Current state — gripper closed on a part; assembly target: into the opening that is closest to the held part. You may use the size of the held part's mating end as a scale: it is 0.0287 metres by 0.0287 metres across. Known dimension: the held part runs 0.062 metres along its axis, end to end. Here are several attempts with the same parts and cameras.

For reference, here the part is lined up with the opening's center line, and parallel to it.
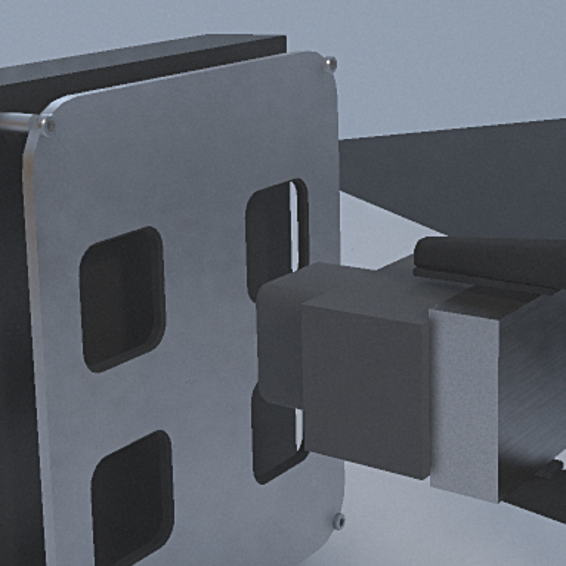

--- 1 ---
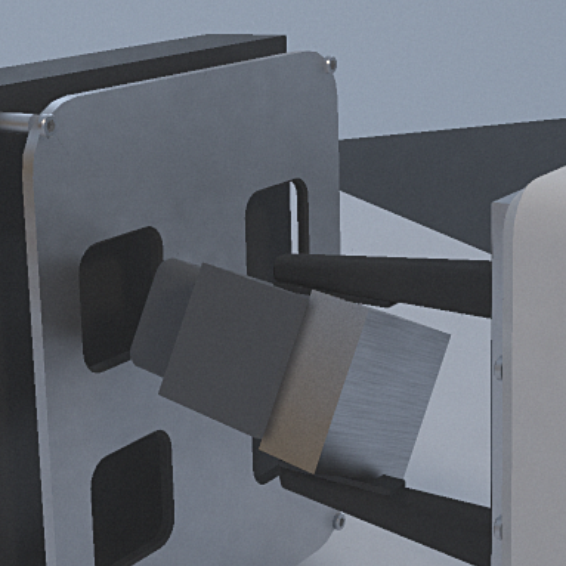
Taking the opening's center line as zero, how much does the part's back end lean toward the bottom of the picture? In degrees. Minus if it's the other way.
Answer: 8.9

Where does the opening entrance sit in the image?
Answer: (124, 298)

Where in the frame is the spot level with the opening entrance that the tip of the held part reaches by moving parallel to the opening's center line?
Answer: (132, 307)

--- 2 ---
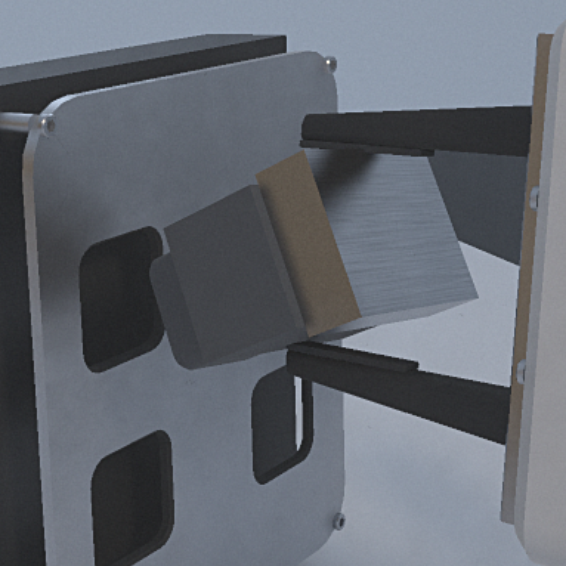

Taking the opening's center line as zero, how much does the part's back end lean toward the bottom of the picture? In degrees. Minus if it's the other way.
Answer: -25.2

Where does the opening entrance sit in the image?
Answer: (124, 298)

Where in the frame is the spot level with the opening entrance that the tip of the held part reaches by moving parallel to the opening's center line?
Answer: (129, 298)

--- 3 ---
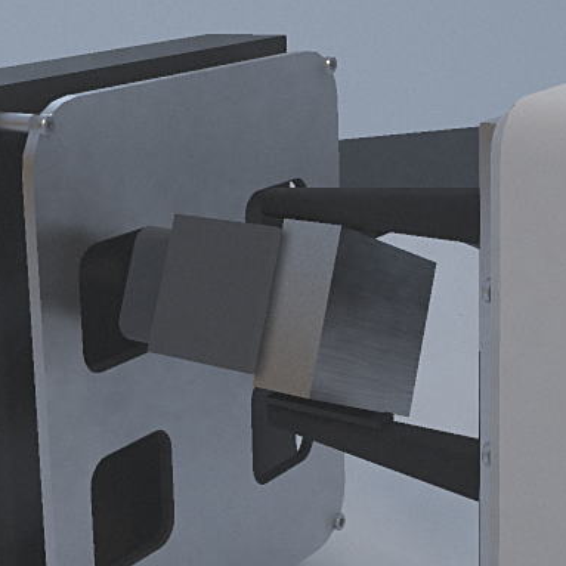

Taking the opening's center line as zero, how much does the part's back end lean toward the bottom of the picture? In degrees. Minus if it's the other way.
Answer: 0.0

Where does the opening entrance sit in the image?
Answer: (124, 298)

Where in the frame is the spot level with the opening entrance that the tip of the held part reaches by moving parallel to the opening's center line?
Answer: (124, 281)

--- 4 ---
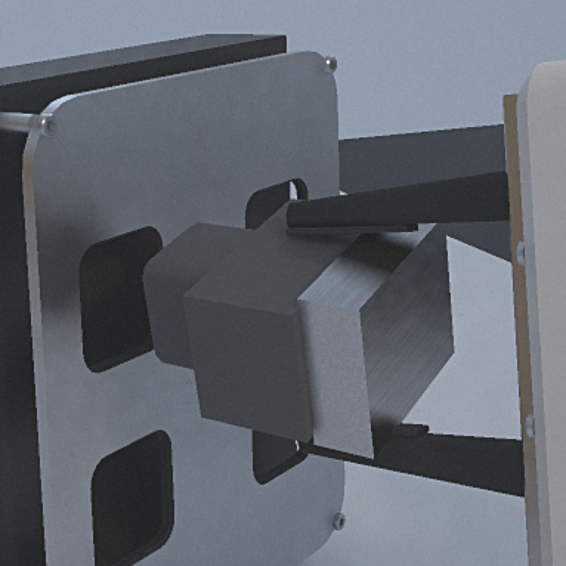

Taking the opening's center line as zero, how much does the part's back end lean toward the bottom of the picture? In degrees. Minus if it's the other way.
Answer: 0.0

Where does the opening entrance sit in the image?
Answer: (124, 298)

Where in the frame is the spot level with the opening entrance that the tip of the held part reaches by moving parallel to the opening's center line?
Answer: (125, 281)
